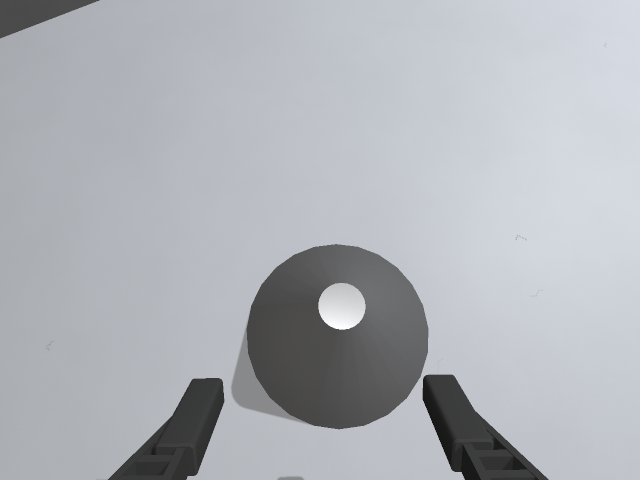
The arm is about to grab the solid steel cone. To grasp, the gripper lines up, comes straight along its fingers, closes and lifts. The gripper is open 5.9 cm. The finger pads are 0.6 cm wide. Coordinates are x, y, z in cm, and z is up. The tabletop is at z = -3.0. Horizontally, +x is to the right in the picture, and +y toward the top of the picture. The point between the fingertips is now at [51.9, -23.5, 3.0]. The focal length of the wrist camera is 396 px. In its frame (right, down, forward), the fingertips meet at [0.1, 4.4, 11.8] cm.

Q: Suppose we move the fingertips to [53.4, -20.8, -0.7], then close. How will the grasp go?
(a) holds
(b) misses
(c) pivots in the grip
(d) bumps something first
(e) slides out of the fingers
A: d

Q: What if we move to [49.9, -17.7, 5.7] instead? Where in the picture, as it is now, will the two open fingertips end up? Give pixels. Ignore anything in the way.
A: [151, 174] and [354, 170]

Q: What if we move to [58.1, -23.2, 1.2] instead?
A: [419, 381] and [591, 379]

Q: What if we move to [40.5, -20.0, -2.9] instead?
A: [19, 312] and [144, 310]
